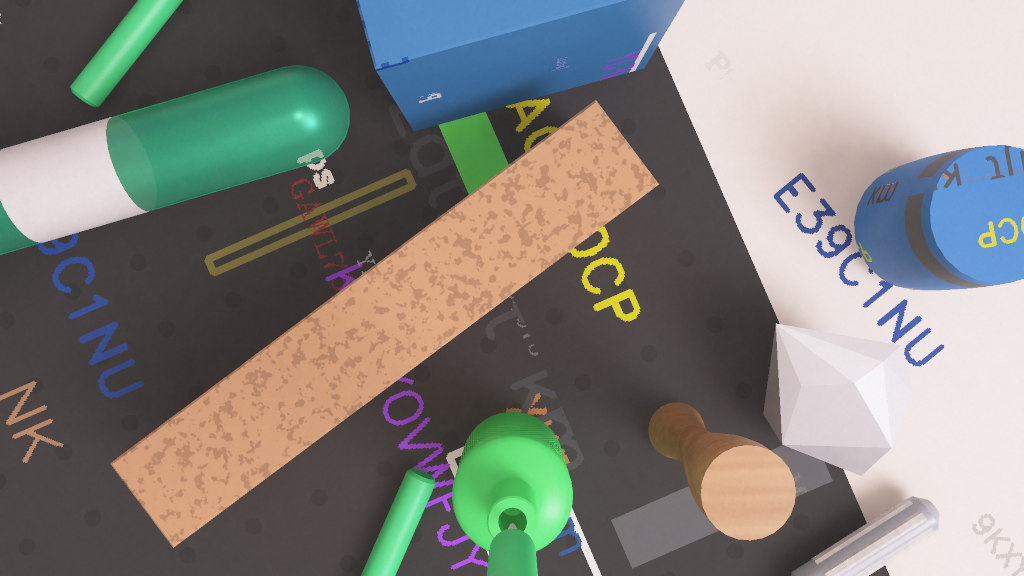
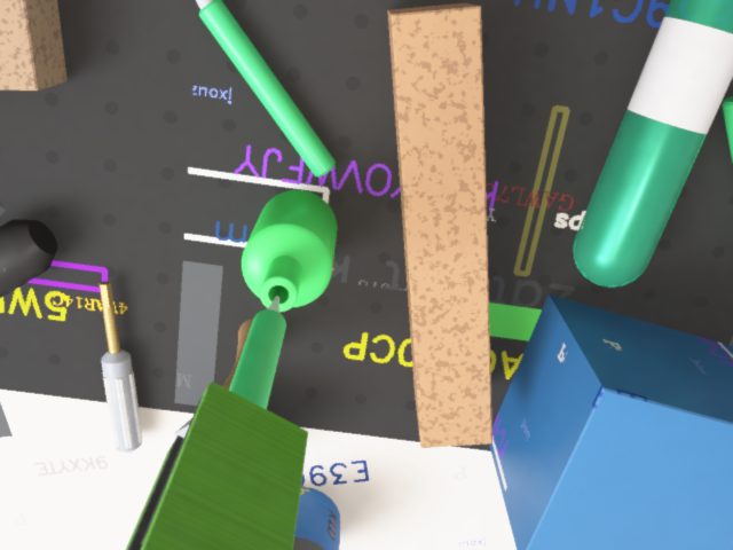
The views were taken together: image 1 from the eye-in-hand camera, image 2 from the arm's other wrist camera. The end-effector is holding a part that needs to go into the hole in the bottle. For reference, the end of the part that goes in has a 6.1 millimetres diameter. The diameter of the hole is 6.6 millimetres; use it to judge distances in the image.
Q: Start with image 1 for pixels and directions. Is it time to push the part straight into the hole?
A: Yes. It's lined up and straight, so guide it straight in.
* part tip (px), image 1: [512, 525]
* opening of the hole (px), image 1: [512, 522]
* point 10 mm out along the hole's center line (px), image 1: [512, 534]
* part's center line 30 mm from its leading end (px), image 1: [512, 569]
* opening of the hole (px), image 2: [278, 294]
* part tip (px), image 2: [277, 297]
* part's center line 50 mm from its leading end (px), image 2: [253, 378]
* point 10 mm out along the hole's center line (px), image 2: [274, 307]
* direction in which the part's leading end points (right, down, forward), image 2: [0.00, -0.37, 0.93]
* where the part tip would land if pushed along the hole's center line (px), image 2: [278, 294]
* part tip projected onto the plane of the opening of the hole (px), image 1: [512, 522]
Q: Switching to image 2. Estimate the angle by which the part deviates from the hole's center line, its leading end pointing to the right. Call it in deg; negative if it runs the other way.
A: 0
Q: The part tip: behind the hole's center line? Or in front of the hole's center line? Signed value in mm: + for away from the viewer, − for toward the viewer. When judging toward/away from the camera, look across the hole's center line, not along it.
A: 0.0
